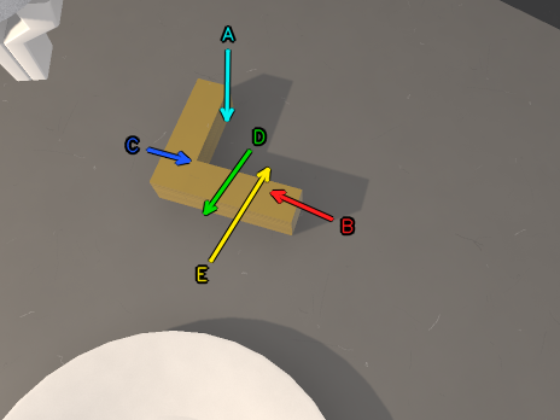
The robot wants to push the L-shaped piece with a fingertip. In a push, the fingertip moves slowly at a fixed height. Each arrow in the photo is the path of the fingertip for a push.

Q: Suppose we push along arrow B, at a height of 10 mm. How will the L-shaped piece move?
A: It slides along with almost no turn.
